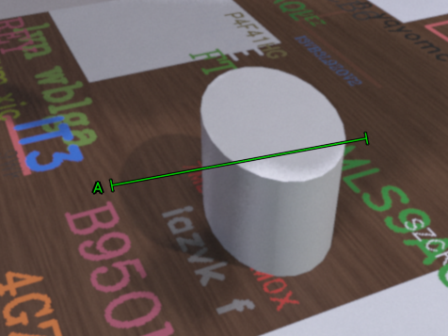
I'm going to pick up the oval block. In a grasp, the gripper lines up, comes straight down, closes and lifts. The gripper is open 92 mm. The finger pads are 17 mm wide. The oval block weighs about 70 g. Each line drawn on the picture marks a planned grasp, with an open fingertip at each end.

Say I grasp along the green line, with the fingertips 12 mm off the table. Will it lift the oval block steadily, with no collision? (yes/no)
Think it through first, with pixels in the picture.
Open fingertips: (111, 185) and (366, 138)
Way in: clear.
The fingers overlap it by 24 mm from their tips.
Width at the pads: 40 mm
Once gripped, the pads press on it about 5° from head-on.
Weight: about 70 g
Center of mass: (268, 164), 12 mm horizontally from the middle of where it's gripped
The pads can hold that.
Answer: yes
